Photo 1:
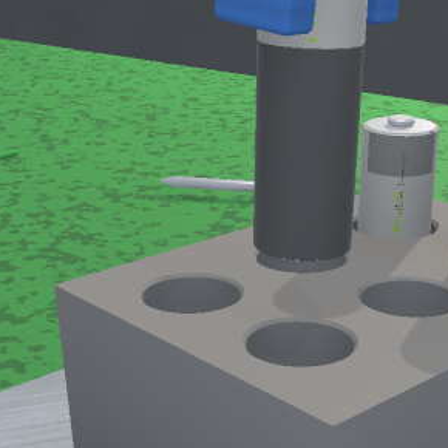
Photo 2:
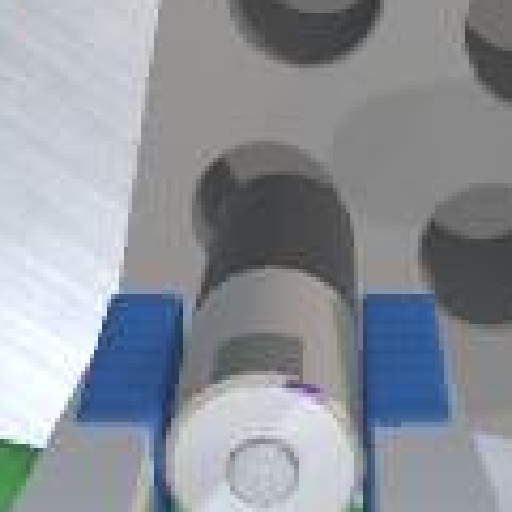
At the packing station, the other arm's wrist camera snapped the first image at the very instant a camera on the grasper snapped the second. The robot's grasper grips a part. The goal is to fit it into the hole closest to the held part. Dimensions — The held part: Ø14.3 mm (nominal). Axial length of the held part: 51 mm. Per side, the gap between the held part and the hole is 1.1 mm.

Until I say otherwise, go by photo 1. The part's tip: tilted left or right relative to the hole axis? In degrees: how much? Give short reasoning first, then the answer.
Tip at (302, 247)
20 mm back along its center line: (308, 104)
If it were straight, that would be at (304, 105)
The difference has a component of 3.6 px right
At about 7.35 px/mm, that's 3.6 / 7.35 = 0.5 mm
Its rear end leans asin(0.5 / 20) = 1° that way, so its tip points left
Answer: 1 degree left
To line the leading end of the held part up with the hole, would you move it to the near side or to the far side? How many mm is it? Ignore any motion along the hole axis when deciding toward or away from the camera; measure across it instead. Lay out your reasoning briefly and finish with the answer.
Photo 1: tip at (302, 247), hole at (299, 340)
Photo 2: tip at (283, 239), hole at (264, 218)
Let g be the gap along the axis, d the offset away from photo 1's camera, and s the offset to the right in photo 1
s ≈ 0.1 mm
In photo 1 it looks 13.6 mm out along the axis: 0.91 g + 0.42 d = 13.6
In photo 2 it looks 1.5 mm out along the axis: 0.33 g - 0.74 d + 0.59 s = 1.5
Solving: g = 13.1 mm, d = 3.9 mm
Answer: 3.9 mm to the near side
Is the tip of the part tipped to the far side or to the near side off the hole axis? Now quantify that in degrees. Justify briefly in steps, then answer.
If it were straight, the part would be seen about 70° from end-on
It's seen about 73° from end-on
Its rear end leans 73 - 70 = 3° to the far side, so its tip points to the near side
Answer: 3 degrees to the near side
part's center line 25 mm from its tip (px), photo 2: (275, 333)
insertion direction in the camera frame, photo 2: [0.05, -0.35, 0.94]
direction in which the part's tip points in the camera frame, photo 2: [0.00, -0.35, 0.94]
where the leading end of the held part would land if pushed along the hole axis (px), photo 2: (292, 199)
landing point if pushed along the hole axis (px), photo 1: (300, 329)
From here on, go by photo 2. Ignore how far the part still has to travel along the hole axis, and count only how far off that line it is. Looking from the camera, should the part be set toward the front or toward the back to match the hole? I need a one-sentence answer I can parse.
It should be set toward the back.
